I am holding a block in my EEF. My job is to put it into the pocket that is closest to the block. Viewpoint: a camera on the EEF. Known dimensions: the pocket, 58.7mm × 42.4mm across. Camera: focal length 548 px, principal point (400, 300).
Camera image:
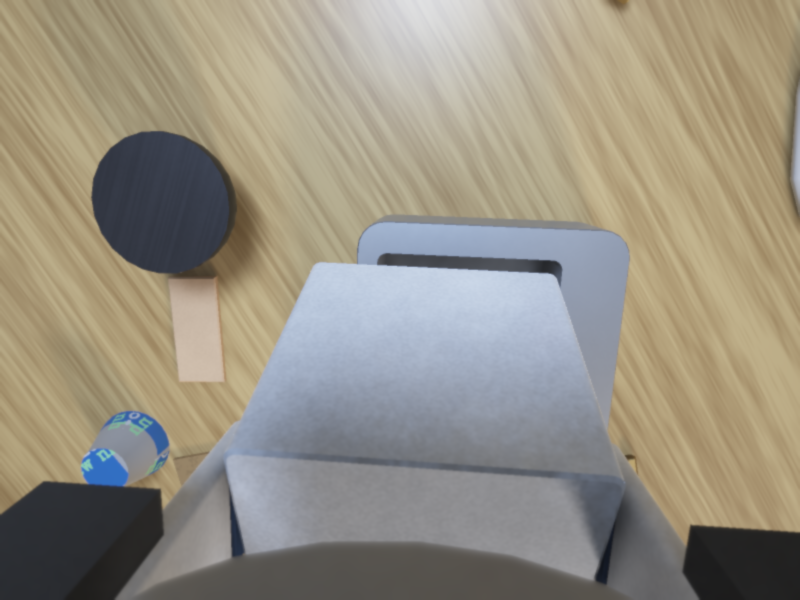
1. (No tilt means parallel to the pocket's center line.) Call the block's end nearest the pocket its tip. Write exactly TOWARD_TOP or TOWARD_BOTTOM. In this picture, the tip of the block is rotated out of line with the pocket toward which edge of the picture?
TOWARD_TOP

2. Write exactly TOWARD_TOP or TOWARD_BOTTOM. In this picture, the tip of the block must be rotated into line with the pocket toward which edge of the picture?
TOWARD_BOTTOM

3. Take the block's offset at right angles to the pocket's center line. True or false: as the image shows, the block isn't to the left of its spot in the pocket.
False

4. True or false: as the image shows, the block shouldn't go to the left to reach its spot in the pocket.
True

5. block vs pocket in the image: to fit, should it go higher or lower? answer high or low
low

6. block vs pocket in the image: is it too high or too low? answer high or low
high

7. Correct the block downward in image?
Yes
